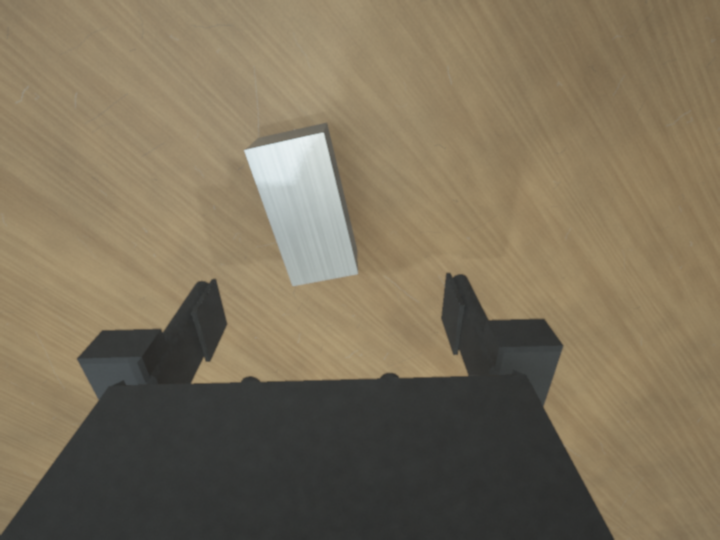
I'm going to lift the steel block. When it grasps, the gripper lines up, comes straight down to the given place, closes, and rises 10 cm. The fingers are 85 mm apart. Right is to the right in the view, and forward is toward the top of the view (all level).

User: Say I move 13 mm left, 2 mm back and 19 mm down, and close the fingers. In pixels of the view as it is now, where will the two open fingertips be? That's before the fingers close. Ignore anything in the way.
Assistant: [207, 282] and [404, 276]

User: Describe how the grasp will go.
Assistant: The fingers miss it, and close on air.
